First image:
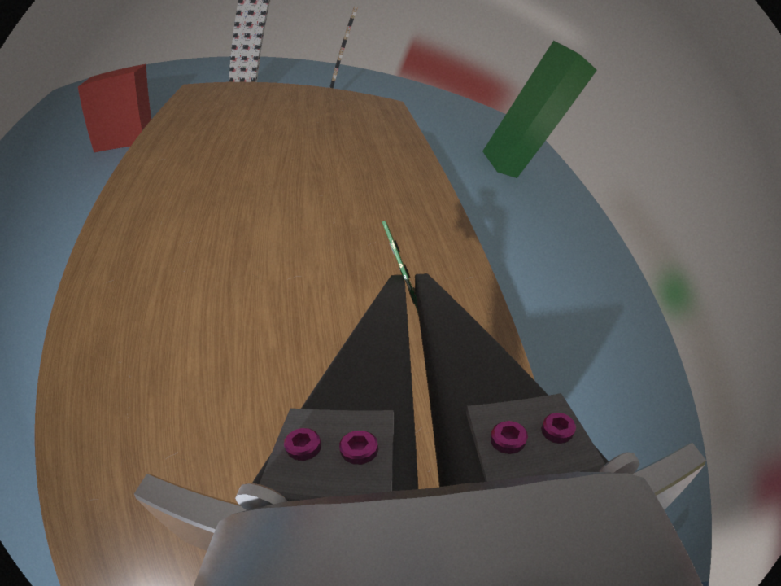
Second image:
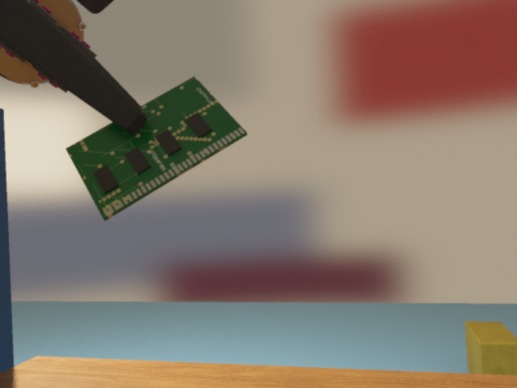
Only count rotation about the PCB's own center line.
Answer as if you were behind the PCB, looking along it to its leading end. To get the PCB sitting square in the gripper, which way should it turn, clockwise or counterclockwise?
Clockwise
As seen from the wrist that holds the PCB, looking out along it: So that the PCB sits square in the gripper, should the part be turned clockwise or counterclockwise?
Clockwise
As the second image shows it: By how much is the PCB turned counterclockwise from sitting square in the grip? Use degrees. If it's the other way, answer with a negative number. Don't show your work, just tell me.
-19
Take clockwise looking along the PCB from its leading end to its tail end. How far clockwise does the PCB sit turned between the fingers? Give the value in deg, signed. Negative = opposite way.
19
